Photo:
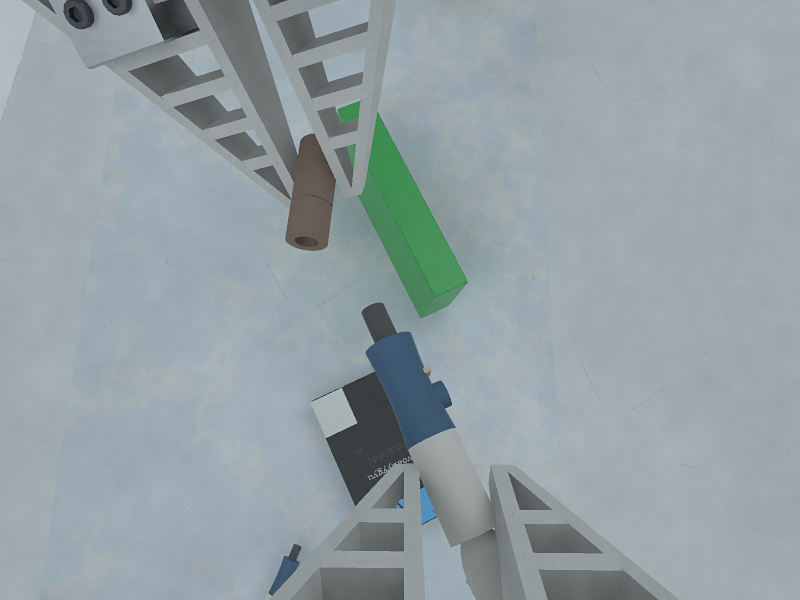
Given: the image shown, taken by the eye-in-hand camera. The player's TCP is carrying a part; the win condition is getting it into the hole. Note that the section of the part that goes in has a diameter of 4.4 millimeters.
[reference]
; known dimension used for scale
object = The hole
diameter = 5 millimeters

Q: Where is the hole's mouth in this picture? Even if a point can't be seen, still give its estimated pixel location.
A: [306, 241]
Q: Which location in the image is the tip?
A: [372, 308]
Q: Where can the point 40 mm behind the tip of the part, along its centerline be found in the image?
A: [473, 529]
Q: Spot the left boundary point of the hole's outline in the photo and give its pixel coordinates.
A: [294, 240]
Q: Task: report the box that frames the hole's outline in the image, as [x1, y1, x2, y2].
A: [294, 236, 318, 246]
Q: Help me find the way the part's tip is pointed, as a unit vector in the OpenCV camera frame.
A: [-0.41, -0.85, 0.33]
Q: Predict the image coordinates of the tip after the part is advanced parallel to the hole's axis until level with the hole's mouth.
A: [380, 221]
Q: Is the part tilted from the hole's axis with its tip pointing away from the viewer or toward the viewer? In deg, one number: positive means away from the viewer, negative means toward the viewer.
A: 6.4
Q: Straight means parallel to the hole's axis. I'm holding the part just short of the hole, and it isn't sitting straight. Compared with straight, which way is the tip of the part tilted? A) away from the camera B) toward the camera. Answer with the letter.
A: A
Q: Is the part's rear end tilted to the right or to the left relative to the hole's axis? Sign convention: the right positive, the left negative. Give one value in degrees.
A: 27.5
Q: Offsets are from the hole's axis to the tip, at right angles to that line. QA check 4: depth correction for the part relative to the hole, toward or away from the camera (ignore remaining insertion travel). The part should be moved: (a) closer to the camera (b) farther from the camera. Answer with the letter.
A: b
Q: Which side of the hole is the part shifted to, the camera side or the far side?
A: The camera side, 13.6 mm.
